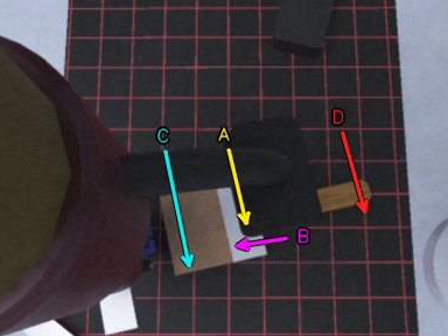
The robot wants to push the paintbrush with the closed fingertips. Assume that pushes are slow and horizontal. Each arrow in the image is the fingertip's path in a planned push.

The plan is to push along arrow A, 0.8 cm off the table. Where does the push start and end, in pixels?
From (228, 150) to (246, 223)

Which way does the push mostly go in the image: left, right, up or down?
down

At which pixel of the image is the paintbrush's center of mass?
(245, 218)

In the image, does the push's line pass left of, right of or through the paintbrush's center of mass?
Through it

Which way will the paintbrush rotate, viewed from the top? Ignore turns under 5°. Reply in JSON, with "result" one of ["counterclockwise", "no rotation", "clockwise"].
{"result": "no rotation"}
